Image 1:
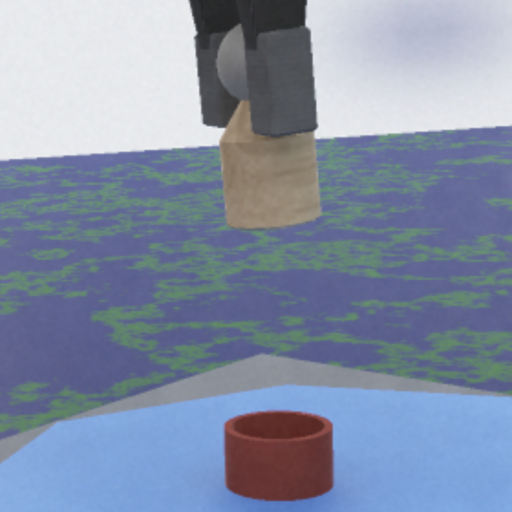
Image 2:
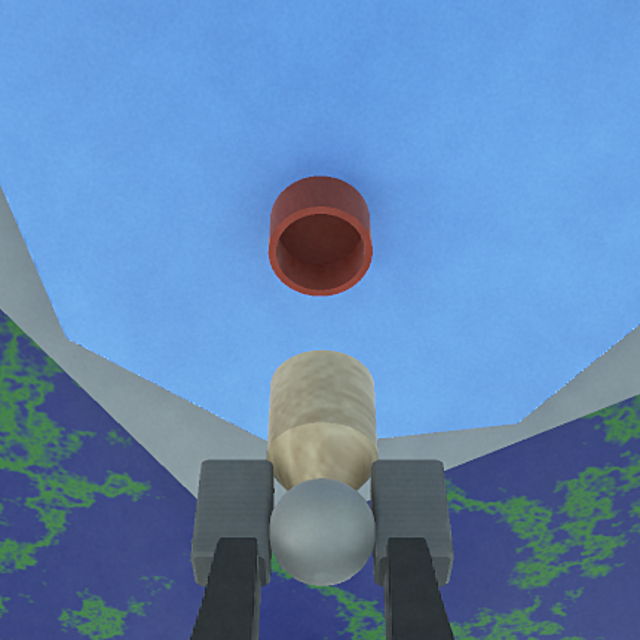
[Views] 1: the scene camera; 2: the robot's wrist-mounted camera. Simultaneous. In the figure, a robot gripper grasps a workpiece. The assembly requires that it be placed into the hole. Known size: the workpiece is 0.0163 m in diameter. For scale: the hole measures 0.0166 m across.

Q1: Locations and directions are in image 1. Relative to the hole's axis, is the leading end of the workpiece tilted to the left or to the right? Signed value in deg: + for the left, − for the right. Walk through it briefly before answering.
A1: Leading end at [273, 221]
10 mm back along its center line: [268, 165]
If it were straight, that would be at [272, 165]
The difference has a component of 3.7 px to the left
At about 5.85 px/mm, that's 3.7 / 5.85 = 0.6 mm
Its back end leans asin(0.6 / 10) = 3° that way, so its leading end points to the right
=> -3
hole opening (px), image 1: [277, 425]
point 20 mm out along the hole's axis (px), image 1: [275, 319]
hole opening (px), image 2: [320, 253]
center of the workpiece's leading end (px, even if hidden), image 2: [322, 386]
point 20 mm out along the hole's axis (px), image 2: [321, 317]
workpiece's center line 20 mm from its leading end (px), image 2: [322, 484]
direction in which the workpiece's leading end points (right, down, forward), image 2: [0.00, -0.75, 0.66]
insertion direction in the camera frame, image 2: [-0.01, -0.71, 0.71]
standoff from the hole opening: 37.9 mm
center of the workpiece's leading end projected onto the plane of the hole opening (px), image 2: [320, 253]
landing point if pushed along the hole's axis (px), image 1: [277, 425]
